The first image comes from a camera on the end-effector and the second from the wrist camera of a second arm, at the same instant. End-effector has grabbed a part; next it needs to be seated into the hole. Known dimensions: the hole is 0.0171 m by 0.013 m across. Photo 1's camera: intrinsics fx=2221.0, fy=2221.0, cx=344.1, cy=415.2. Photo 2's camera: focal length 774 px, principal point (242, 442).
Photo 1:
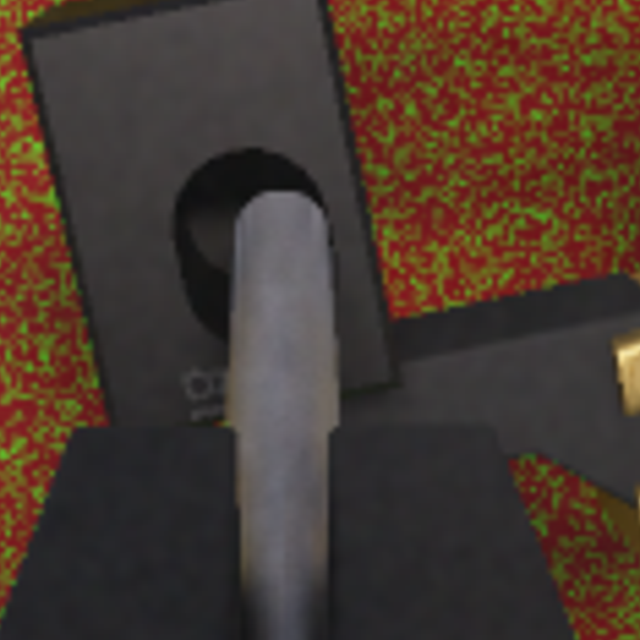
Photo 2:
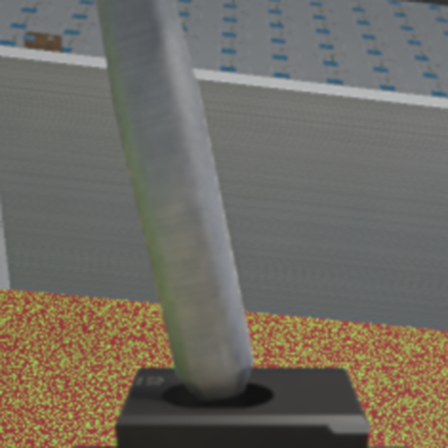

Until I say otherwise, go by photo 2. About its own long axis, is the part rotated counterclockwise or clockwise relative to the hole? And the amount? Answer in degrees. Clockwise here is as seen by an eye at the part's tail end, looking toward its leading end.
clockwise, 11 degrees
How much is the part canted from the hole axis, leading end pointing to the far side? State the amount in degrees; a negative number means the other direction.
-4
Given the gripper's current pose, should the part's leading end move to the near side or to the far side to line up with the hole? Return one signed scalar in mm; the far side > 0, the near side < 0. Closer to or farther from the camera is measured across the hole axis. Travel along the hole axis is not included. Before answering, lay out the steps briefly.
Leading end at (220, 394), hole at (218, 394)
Gap along the axis ≈ 0.9 mm
Pushed straight in, it lands at (220, 399)
Its miss has a component of 5.2 px to the near side
Scale that way ≈ 2.2 px/mm
Offset = 5.2 / 2.2 = 2.4 mm
Answer: 2.4
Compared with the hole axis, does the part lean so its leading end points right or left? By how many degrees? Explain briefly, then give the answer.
Leading end at (220, 394)
30 mm back along its center line: (175, 185)
If it were straight, that would be at (218, 181)
The difference has a component of 43.6 px left
At about 7.41 px/mm, that's 43.6 / 7.41 = 5.9 mm
Its tail end leans asin(5.9 / 30) = 11° that way, so its leading end points right
Answer: right, 11 degrees
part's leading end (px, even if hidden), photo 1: (281, 240)
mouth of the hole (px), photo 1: (255, 250)
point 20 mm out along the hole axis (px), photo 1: (259, 293)
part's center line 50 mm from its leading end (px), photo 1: (283, 526)
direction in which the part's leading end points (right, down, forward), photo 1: [-0.03, -0.43, 0.90]
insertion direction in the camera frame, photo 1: [-0.06, -0.23, 0.97]
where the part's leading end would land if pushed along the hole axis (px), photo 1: (281, 239)
